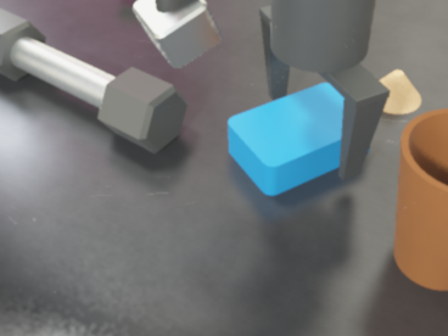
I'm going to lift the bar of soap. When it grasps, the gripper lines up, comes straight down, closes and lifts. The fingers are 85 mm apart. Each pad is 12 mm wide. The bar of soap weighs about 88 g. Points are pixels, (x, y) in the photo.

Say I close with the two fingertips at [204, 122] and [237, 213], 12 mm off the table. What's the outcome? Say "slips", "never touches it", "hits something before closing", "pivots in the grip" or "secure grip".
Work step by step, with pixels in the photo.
Way in: clear.
Between the pads: nothing. They close 6 mm to the side of it.
Answer: never touches it
